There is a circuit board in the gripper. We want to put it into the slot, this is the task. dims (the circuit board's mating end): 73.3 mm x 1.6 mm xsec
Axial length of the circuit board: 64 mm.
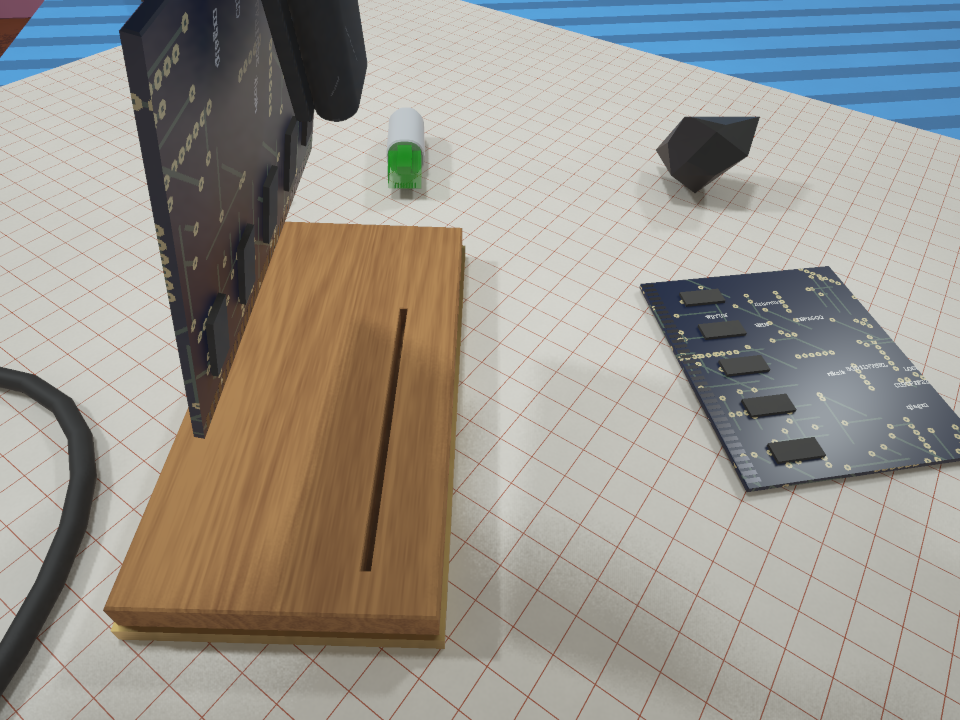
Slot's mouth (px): [387, 417]
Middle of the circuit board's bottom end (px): [263, 267]
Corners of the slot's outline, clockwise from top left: [399, 311], [407, 311], [371, 565], [361, 565]
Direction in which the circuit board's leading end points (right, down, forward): [-0.26, 0.57, 0.78]
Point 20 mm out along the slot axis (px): [380, 357]
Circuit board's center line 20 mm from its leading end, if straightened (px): [237, 170]
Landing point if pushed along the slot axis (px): [300, 402]

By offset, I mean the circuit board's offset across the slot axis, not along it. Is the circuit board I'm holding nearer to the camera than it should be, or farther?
It's farther than it should be.

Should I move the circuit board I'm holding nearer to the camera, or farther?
I should move it nearer.

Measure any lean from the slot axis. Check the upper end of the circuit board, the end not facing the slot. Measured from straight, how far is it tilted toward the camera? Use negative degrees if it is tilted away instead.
11°

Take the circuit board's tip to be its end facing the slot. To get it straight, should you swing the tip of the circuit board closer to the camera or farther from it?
closer

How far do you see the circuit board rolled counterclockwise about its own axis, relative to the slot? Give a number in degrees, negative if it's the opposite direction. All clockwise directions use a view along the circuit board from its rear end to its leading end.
-2

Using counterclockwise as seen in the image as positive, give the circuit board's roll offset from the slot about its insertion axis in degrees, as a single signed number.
-2

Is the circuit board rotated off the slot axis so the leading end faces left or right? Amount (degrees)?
11° left

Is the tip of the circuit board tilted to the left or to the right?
The tip is tilted to the left.
